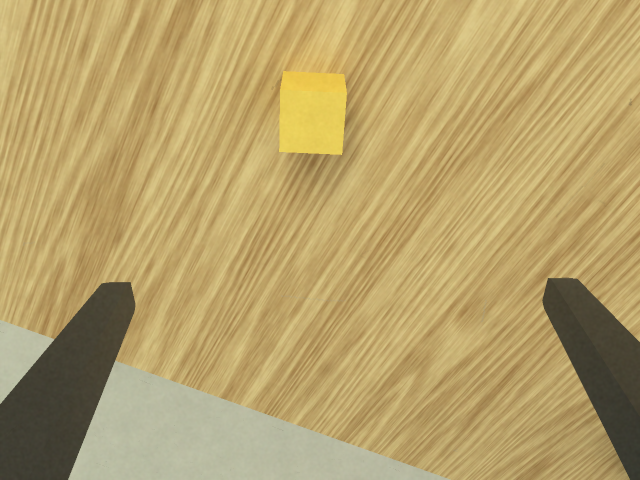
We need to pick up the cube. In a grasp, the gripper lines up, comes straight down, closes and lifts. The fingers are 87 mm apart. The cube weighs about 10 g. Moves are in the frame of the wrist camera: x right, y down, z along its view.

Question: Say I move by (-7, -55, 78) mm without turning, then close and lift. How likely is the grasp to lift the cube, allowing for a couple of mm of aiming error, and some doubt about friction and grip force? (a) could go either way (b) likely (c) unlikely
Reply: a
